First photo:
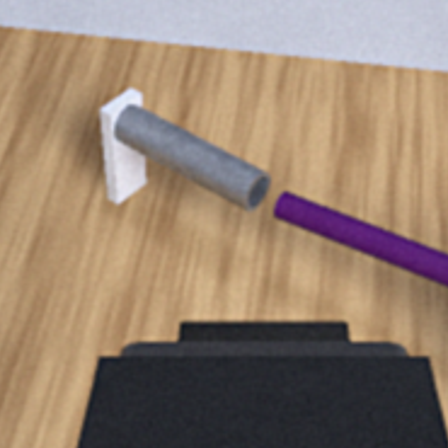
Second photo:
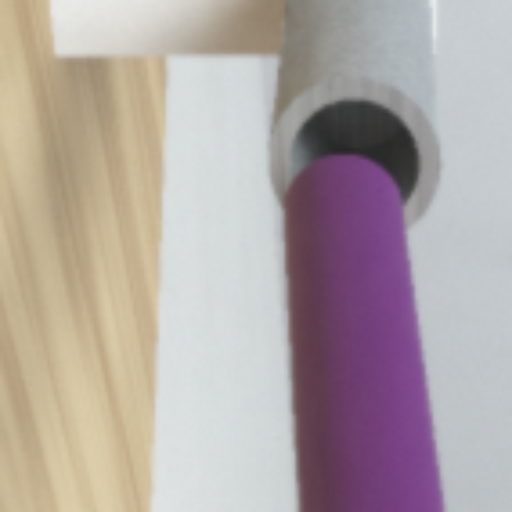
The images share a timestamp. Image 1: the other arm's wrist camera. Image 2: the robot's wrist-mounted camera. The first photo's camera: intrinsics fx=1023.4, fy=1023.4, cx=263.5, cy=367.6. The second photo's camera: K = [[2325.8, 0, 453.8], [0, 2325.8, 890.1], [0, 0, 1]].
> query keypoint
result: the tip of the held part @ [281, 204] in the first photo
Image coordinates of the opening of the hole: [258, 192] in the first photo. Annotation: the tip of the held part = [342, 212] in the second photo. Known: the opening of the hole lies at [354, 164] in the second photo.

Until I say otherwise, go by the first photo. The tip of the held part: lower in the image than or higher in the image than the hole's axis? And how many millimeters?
0.1 mm lower
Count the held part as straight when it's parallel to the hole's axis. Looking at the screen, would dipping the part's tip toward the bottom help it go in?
No
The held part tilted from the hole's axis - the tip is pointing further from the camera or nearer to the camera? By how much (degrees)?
1.3 degrees nearer
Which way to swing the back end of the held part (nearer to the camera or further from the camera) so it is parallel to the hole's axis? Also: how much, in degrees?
1.3 degrees nearer
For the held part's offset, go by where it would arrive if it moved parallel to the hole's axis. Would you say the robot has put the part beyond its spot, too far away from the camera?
Yes
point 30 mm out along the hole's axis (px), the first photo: [332, 231]
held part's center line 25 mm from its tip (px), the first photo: [347, 231]
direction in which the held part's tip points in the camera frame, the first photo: [-0.85, -0.39, 0.35]
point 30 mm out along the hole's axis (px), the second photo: [350, 303]
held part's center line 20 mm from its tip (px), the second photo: [354, 330]
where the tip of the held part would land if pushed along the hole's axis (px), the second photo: [344, 173]
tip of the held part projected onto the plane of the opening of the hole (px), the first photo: [259, 193]
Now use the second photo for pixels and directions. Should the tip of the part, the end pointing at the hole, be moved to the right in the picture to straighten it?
Yes
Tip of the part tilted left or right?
Left
